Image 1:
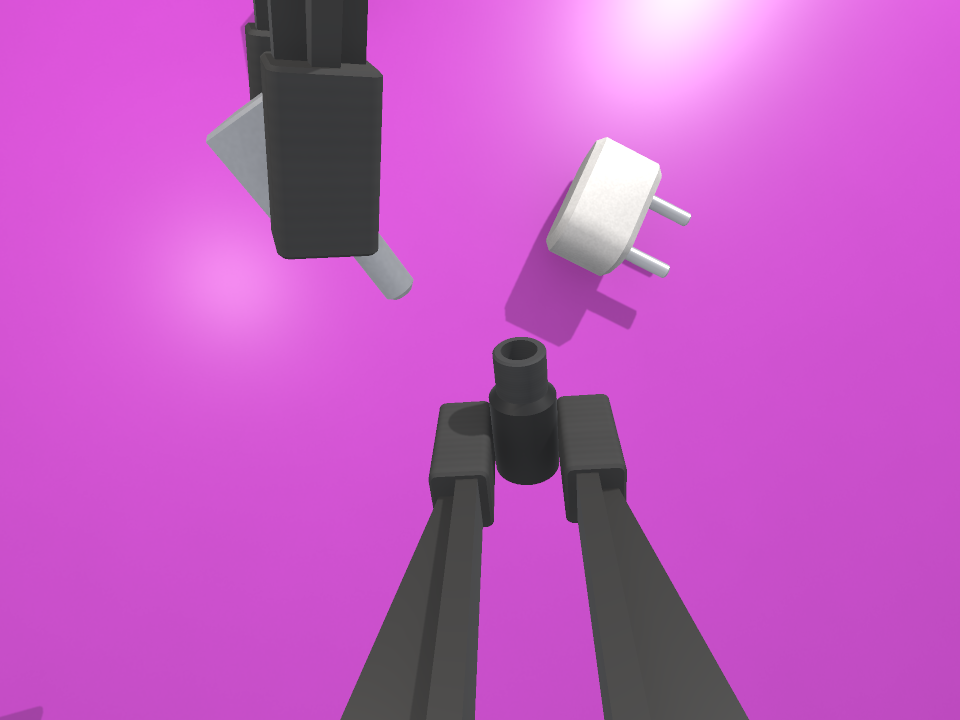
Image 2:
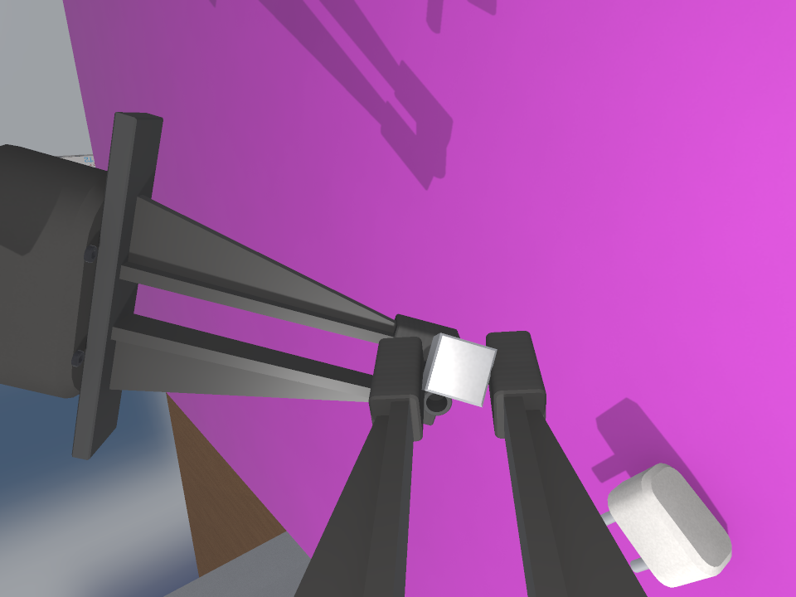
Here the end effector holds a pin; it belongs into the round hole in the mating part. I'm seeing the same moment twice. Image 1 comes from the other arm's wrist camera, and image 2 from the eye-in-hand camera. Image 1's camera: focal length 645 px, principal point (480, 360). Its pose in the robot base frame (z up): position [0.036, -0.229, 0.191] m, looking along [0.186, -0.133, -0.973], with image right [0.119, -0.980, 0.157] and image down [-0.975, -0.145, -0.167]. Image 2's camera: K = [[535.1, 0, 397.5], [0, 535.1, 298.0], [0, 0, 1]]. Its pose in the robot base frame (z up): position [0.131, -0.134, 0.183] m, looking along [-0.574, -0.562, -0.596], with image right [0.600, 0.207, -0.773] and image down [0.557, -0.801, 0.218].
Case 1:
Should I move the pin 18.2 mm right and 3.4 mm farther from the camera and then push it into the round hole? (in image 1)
No. Swing the pin's tail end 26° right, pivoting on its tip. Then make that move, and guide it straight in.
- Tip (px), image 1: (402, 292)
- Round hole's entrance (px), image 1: (519, 349)
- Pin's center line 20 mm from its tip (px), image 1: (322, 188)
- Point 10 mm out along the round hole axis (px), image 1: (515, 300)
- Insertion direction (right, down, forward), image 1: [0.10, 0.83, 0.55]
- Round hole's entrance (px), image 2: (436, 402)
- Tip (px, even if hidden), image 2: (439, 370)
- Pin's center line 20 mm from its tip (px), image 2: (451, 370)
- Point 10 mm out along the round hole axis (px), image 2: (438, 419)
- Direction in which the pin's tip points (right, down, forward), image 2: [-0.06, 0.14, 0.99]
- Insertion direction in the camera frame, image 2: [0.03, -0.30, 0.95]
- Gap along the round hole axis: 15.8 mm
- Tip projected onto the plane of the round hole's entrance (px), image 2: (437, 347)
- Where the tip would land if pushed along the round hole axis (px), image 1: (417, 373)
